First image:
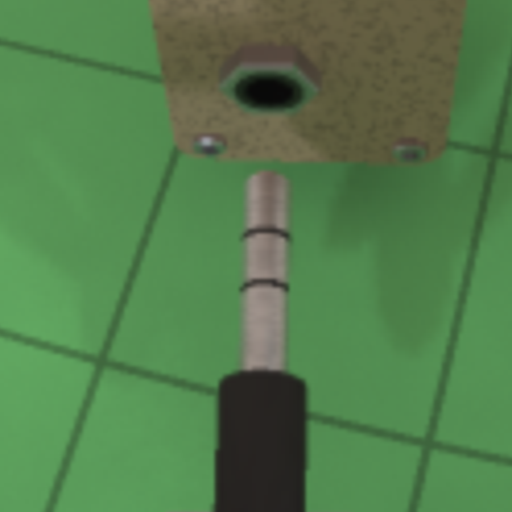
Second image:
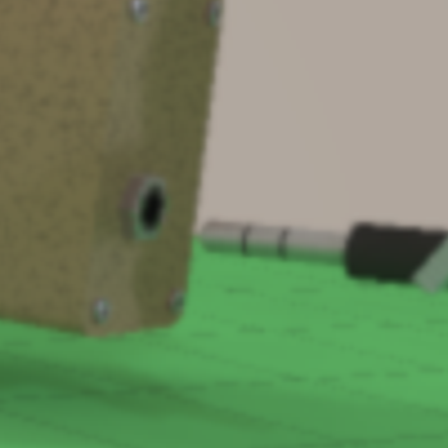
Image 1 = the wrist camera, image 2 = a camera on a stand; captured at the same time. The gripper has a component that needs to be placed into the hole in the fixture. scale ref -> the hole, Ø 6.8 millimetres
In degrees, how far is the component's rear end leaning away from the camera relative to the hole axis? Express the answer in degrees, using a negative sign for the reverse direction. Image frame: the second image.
+1
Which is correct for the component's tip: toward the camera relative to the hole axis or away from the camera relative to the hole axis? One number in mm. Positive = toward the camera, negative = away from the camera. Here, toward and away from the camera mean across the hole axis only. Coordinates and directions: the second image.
-0.7
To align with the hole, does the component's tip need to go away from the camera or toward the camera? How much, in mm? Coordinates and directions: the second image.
Toward, 0.7 mm
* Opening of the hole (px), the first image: [269, 92]
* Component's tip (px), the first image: [268, 179]
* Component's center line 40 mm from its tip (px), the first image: [260, 462]
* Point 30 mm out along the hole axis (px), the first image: [257, 294]
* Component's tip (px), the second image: [204, 235]
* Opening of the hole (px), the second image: [152, 209]
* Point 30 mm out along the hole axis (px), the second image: [295, 231]
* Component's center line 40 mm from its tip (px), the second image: [408, 256]
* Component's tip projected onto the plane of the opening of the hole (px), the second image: [150, 227]
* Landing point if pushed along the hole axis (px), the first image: [272, 105]
